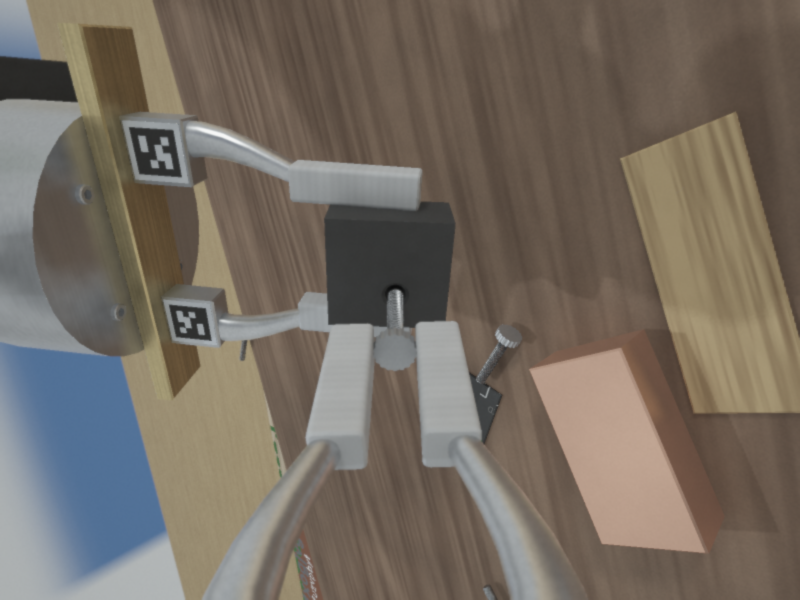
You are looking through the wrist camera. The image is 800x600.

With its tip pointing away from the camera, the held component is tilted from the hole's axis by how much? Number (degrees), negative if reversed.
0.0
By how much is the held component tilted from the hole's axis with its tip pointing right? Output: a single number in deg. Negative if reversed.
0.0
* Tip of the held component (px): (395, 295)
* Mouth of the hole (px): (395, 295)
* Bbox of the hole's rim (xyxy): [385, 286, 405, 304]
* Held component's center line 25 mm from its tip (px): (395, 348)
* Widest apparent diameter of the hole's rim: 21 px
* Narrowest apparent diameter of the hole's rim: 18 px
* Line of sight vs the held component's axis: 27.8°
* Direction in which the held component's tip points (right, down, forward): [-0.01, -0.49, 0.87]
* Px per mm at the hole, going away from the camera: 3.3
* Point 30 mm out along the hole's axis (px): (394, 361)
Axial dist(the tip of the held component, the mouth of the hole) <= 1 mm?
Yes
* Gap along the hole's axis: 0.2 mm
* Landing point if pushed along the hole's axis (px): (395, 295)
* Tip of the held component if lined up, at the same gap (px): (395, 295)
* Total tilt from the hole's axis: 0.0°
